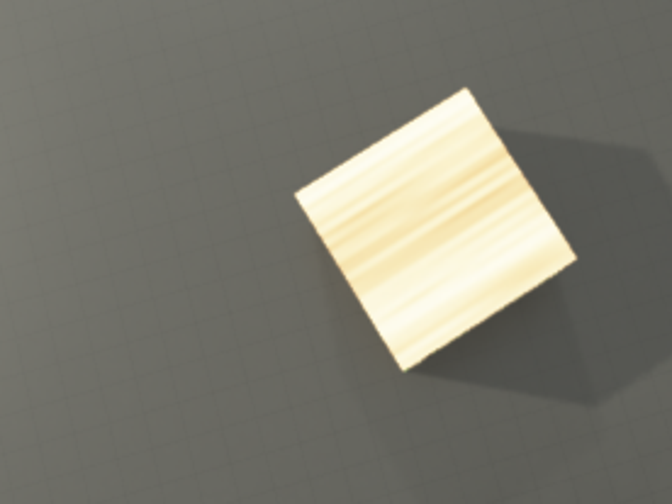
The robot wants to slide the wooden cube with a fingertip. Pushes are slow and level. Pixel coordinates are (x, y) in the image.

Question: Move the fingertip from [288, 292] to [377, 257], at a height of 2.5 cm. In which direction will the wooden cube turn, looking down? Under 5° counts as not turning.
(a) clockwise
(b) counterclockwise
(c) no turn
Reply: c
